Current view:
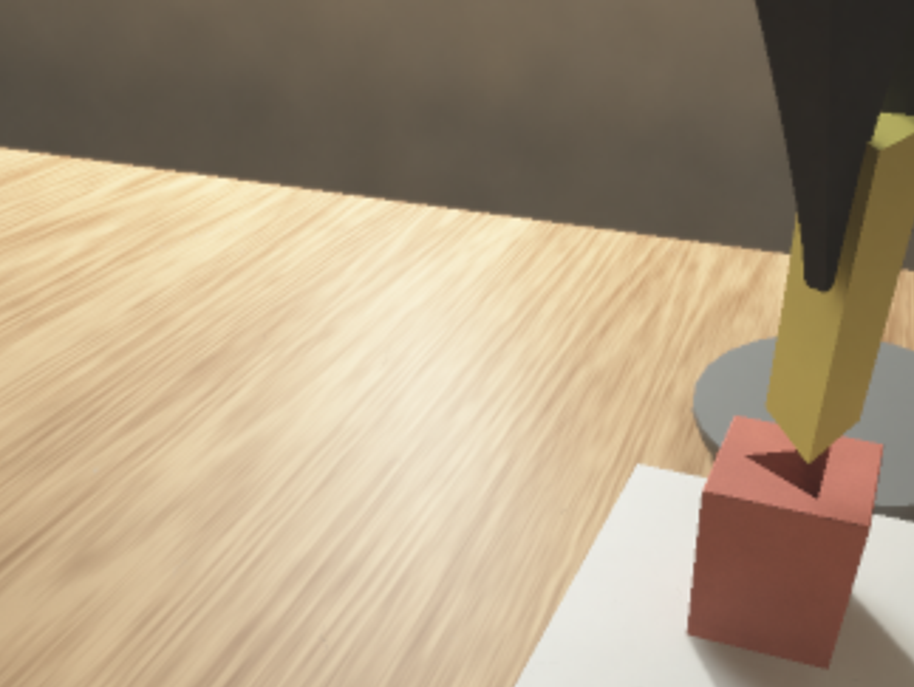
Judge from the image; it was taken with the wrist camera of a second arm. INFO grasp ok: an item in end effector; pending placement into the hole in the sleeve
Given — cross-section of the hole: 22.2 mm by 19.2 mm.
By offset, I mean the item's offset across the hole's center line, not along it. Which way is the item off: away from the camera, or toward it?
toward

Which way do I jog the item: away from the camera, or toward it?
away

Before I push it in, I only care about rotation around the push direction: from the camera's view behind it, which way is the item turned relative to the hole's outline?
Clockwise

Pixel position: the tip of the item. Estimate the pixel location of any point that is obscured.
(810, 430)

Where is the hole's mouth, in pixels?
(797, 466)

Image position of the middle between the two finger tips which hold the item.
(845, 273)

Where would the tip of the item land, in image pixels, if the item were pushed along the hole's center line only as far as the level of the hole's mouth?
(799, 482)
